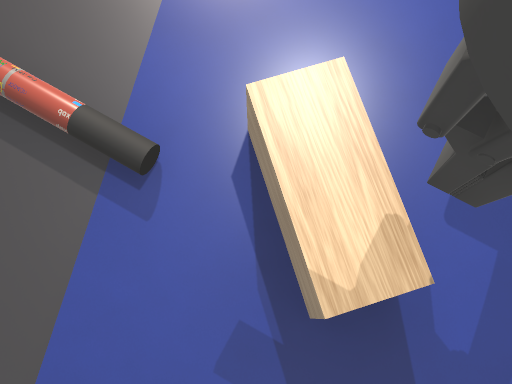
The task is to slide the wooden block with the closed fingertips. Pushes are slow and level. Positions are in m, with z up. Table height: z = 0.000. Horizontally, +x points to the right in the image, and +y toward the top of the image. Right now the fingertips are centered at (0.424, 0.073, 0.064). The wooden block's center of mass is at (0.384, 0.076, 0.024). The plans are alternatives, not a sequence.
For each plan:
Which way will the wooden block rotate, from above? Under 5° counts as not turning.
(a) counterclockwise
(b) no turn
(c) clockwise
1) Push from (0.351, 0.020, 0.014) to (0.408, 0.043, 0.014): a
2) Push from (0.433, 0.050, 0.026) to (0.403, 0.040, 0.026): c
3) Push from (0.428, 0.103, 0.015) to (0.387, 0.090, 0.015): a
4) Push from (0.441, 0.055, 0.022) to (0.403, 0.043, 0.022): c
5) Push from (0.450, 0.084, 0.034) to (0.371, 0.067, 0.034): c
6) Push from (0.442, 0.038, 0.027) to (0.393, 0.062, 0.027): c
